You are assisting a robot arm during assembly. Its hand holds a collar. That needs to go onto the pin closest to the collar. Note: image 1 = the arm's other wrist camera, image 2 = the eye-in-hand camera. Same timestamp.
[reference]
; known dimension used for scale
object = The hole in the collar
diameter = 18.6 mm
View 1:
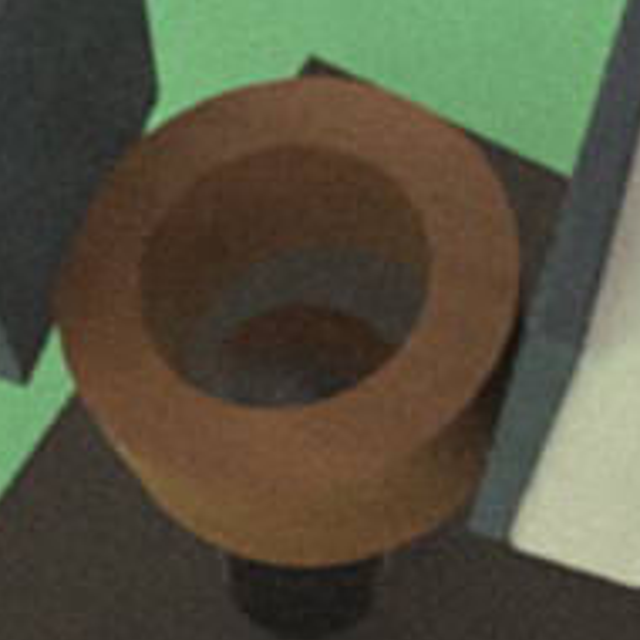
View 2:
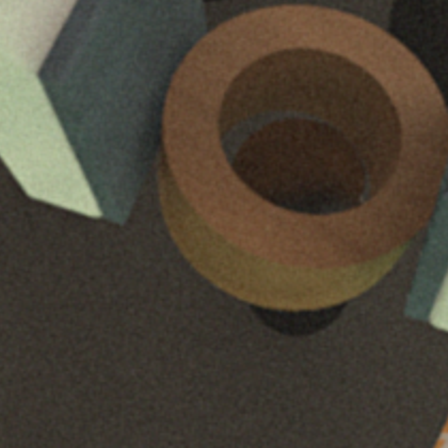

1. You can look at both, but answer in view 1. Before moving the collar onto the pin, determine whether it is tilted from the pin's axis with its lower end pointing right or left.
right

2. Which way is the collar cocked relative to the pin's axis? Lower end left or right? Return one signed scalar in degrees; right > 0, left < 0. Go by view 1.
+10

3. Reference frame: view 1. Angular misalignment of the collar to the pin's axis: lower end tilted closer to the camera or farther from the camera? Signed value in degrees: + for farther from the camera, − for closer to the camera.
-1

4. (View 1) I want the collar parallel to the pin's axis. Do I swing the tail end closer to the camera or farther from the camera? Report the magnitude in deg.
closer, 1°

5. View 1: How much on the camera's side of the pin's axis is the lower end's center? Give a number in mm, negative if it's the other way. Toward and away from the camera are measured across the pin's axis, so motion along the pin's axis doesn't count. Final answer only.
-2.0

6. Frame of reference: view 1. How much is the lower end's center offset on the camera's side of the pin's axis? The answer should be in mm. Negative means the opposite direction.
-2.0
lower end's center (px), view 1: [317, 362]
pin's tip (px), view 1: [305, 403]
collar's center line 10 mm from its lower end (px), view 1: [293, 298]
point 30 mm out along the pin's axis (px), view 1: [305, 190]
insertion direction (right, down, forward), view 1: [0.00, 0.48, 0.88]
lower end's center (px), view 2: [289, 183]
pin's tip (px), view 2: [297, 176]
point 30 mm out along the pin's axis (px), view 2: [297, 29]
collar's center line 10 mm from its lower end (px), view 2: [304, 144]
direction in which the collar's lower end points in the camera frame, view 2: [-0.17, 0.45, 0.88]
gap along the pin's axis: 2.5 mm
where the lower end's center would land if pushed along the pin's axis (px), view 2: [289, 192]
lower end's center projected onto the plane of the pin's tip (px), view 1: [317, 376]
